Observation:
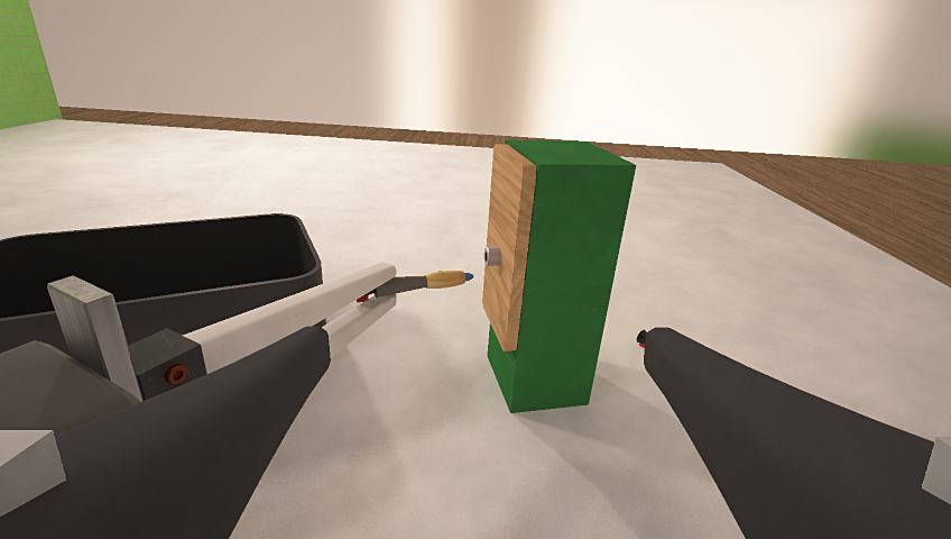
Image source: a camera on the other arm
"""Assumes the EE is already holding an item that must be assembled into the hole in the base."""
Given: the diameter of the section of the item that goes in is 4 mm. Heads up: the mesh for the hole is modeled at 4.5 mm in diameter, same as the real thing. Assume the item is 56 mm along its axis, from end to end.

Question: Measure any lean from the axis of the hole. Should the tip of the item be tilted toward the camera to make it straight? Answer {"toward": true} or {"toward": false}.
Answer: {"toward": true}
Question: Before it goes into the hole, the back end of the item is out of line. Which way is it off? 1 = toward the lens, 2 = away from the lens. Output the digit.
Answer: 1
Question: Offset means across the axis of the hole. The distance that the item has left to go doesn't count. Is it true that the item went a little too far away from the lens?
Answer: Yes
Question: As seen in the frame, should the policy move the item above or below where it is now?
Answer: Above
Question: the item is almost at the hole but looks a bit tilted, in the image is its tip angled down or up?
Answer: its tip is angled up.
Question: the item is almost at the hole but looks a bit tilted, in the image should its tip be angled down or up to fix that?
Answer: its tip should be angled down.
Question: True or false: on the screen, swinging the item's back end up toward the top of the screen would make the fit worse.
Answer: False
